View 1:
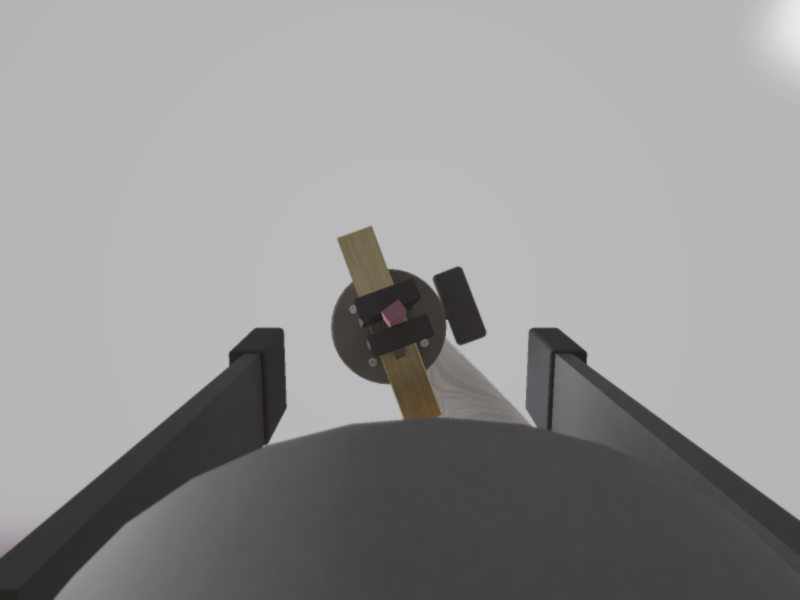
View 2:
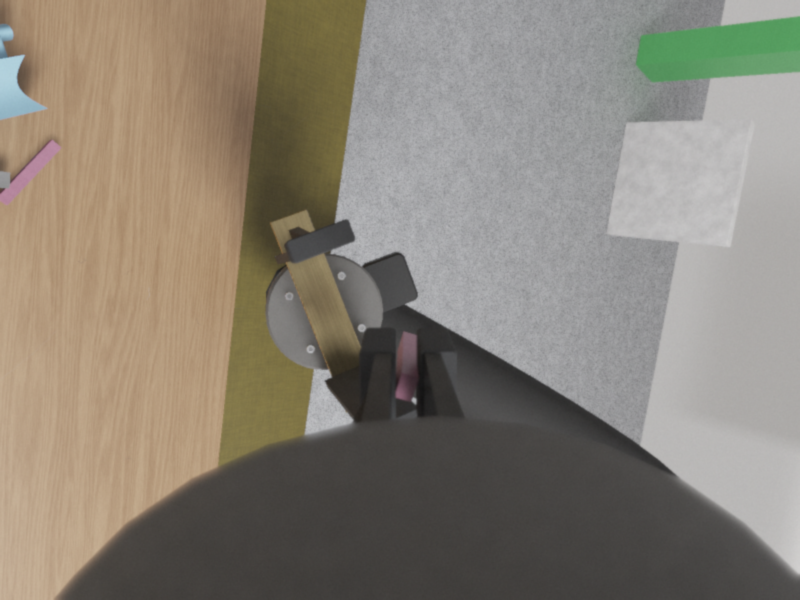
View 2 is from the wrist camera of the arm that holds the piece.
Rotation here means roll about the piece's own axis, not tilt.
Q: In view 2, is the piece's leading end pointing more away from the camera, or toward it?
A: away
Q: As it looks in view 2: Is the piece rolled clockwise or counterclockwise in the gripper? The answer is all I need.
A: clockwise
